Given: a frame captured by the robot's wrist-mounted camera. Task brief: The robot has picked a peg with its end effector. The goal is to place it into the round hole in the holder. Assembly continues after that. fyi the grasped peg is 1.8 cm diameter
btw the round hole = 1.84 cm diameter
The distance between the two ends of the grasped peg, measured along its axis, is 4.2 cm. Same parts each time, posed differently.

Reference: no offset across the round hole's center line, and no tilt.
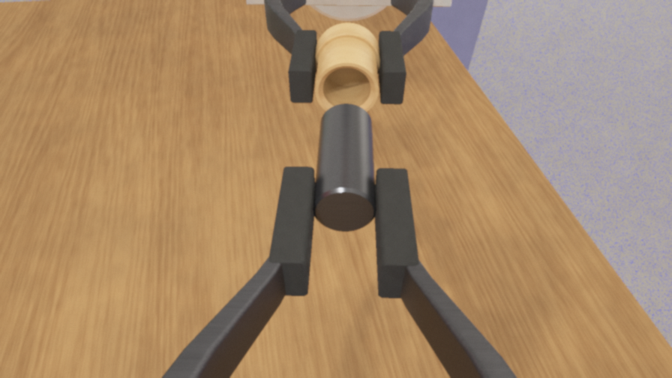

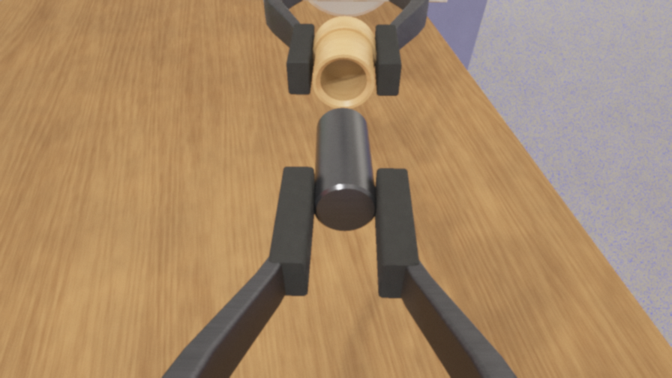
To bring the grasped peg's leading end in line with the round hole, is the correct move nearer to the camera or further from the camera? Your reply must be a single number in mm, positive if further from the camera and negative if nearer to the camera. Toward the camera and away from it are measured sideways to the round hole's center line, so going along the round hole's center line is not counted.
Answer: -2
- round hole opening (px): [343, 83]
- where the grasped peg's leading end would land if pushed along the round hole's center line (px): [343, 88]
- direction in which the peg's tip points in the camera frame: [-0.01, -0.65, 0.76]
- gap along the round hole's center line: 27 mm

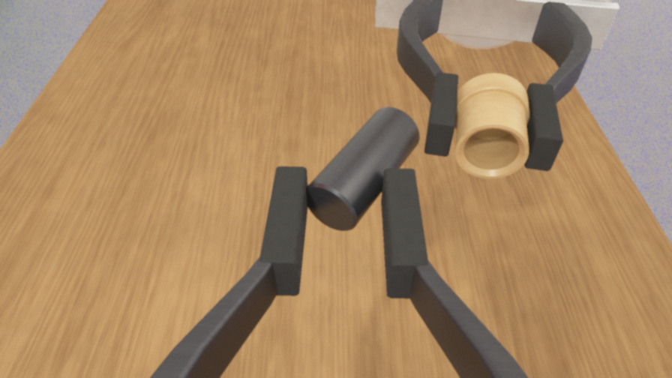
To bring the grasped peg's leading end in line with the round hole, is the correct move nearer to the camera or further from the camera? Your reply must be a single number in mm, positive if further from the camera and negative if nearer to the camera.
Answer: 11
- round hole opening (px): [491, 153]
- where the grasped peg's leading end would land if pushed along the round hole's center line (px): [397, 121]
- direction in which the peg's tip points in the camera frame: [0.53, -0.62, 0.57]
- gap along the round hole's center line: 4 mm

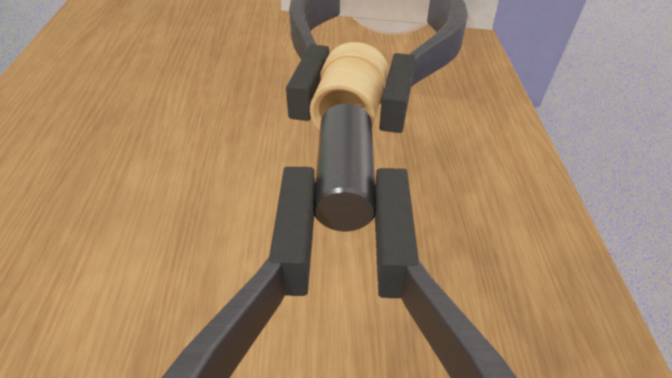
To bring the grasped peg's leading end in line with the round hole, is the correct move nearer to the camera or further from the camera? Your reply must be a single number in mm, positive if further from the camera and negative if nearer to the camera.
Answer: 3
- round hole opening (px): [341, 114]
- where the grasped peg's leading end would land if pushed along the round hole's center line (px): [350, 110]
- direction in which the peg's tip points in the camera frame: [0.03, -0.70, 0.72]
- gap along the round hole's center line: 8 mm
